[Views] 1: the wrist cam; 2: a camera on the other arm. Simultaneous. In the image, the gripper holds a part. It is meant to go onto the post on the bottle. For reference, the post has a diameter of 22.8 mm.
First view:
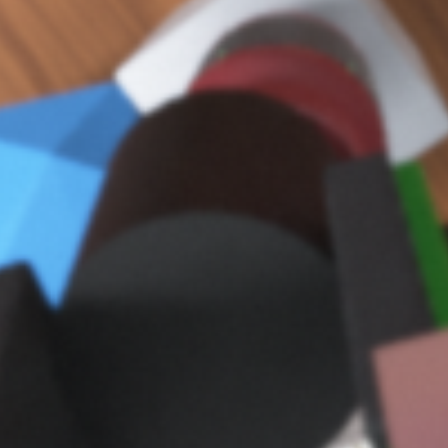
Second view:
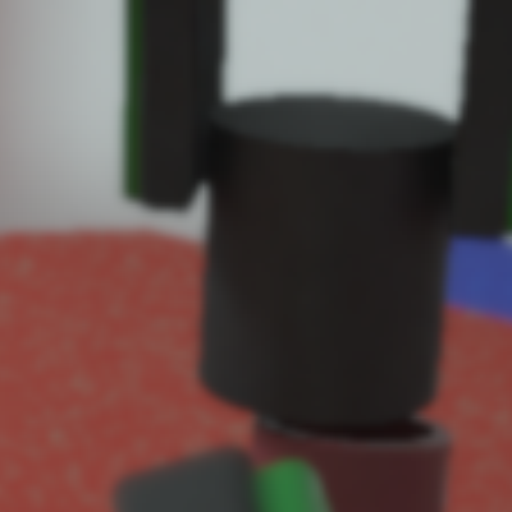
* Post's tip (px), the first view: (270, 197)
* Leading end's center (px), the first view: (224, 201)
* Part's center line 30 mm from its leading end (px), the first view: (210, 352)
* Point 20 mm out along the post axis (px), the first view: (260, 261)
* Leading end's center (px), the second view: (317, 383)
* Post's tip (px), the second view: (352, 423)
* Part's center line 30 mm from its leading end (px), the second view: (334, 127)
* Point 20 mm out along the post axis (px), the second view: (367, 248)
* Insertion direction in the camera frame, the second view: [-0.06, 0.99, 0.15]
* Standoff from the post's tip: 4 mm
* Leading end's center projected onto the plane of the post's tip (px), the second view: (315, 415)
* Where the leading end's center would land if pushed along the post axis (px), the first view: (227, 191)
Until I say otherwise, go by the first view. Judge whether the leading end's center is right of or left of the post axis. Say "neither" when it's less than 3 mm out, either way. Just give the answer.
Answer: Left
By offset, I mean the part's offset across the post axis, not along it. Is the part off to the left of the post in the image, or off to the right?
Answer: It's off to the left.
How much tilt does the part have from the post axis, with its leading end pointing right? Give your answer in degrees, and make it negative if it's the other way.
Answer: -4
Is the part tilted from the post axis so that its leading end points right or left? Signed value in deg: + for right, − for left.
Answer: -4
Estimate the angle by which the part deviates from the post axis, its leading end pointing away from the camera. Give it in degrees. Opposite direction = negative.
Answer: -7
